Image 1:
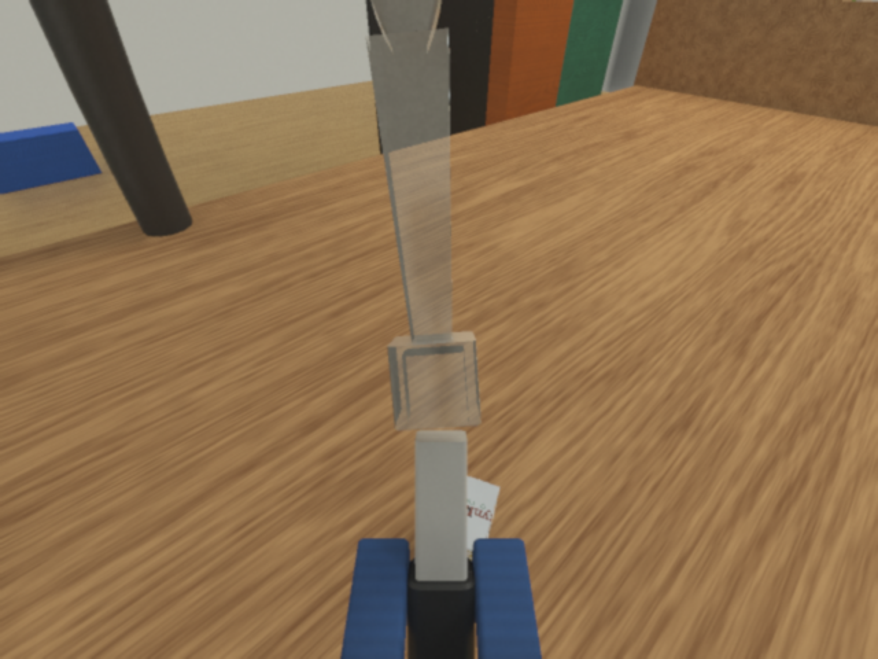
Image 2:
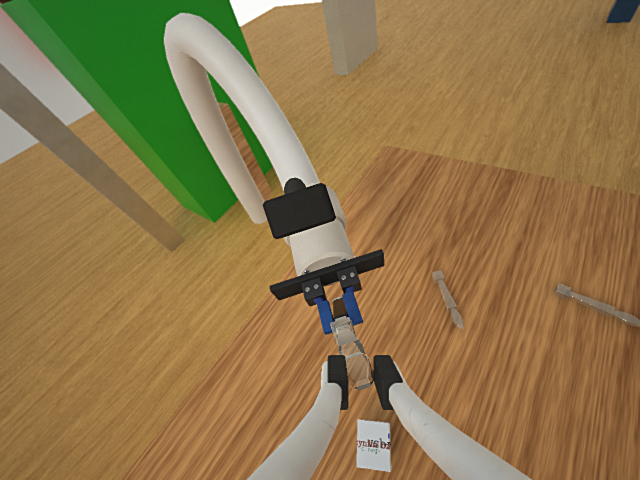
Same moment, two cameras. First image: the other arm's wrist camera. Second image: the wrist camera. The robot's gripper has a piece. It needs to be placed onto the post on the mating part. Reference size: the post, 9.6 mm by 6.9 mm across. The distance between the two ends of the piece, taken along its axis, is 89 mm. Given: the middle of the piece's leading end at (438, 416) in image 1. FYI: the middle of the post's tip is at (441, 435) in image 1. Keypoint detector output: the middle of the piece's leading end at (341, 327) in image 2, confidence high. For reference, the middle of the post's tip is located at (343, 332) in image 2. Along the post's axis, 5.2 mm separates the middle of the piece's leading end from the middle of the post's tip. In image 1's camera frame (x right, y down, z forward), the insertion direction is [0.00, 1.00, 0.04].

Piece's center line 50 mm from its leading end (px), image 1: (415, 116)
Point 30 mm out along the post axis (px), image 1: (441, 277)
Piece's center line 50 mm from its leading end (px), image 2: (350, 350)
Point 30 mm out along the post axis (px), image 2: (346, 350)
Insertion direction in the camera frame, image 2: [0.00, 0.00, 1.00]
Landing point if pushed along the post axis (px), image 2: (341, 325)
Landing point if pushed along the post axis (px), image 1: (438, 446)

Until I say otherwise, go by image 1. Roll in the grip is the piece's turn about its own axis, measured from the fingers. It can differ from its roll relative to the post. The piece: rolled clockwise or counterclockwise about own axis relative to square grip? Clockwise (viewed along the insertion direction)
Counterclockwise

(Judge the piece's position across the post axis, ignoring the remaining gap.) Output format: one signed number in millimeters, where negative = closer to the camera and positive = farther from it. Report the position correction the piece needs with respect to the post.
5.7

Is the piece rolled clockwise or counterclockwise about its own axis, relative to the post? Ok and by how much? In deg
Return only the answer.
Clockwise, 1°

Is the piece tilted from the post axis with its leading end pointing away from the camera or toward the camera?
Away

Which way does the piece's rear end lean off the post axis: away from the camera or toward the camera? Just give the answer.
Toward

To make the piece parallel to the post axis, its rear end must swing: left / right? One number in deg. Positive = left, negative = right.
-4

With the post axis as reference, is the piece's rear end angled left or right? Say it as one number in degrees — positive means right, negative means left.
-4

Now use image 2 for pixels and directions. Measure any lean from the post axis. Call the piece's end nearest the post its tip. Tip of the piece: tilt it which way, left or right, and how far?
3° to the right
